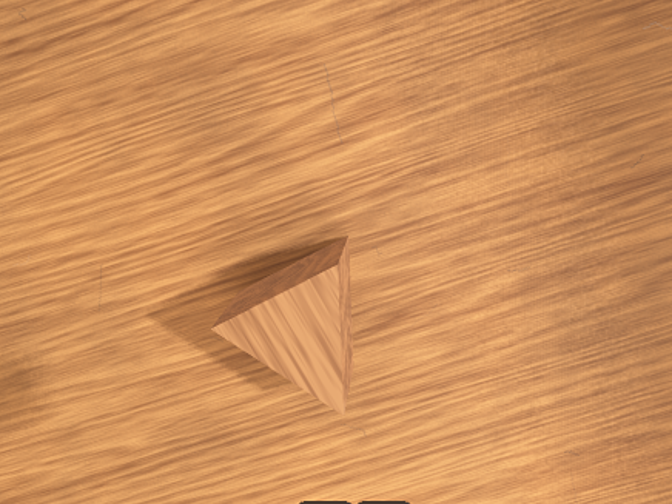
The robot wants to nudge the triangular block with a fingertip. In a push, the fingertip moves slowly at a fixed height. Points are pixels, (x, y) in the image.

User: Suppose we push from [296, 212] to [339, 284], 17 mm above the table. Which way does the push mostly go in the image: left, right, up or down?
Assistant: down

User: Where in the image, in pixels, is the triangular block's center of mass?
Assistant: [306, 317]

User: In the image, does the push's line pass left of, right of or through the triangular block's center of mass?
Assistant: Right of it

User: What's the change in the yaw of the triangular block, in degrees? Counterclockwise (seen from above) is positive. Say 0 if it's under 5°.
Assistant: -39
